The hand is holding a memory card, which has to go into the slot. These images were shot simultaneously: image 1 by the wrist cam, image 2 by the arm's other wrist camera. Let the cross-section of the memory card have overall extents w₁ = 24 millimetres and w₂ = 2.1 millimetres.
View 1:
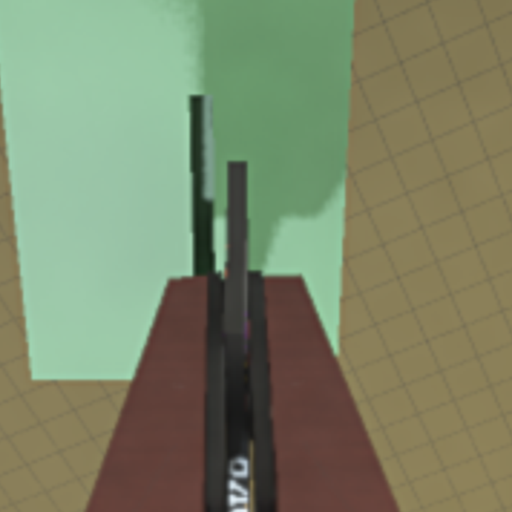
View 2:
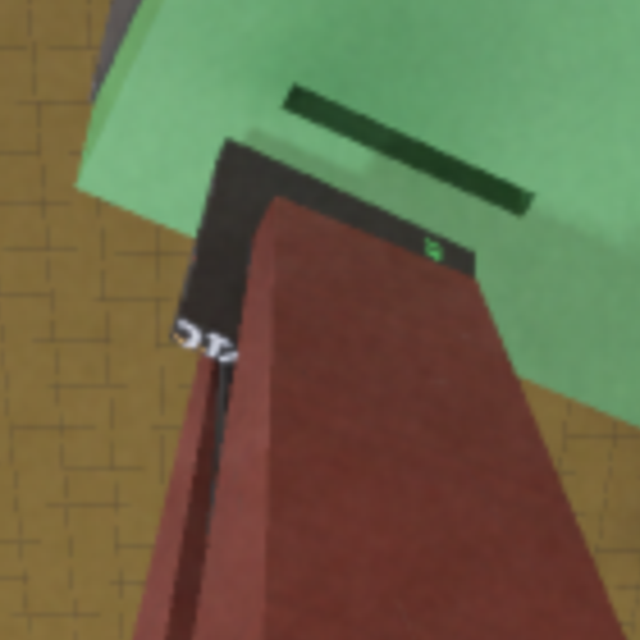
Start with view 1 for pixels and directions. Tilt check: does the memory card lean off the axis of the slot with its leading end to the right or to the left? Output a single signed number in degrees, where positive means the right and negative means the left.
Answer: +1

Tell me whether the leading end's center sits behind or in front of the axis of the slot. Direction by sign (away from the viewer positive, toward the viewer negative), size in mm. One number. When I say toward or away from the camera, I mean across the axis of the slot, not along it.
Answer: +4.3

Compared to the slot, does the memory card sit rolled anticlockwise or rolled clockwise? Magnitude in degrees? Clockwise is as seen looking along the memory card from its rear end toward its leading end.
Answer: anticlockwise, 1°

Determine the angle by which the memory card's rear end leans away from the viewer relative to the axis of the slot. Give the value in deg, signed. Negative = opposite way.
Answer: +5

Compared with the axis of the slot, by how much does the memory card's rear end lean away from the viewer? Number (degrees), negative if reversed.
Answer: +5
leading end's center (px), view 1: (239, 253)
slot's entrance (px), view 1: (202, 196)
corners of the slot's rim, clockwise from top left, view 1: (188, 95), (213, 94), (215, 288), (193, 288)
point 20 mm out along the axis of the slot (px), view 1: (201, 279)
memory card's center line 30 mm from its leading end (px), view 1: (237, 420)
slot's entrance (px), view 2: (410, 152)
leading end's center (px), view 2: (347, 203)
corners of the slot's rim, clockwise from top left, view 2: (293, 82), (537, 194), (522, 217), (280, 108)
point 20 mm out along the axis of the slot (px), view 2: (422, 266)
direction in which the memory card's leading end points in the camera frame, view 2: [0.04, -0.53, 0.84]
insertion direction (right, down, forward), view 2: [-0.02, -0.58, 0.81]
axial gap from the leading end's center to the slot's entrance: 6.1 mm
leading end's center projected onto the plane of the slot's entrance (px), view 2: (346, 170)
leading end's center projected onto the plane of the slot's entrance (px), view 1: (238, 229)
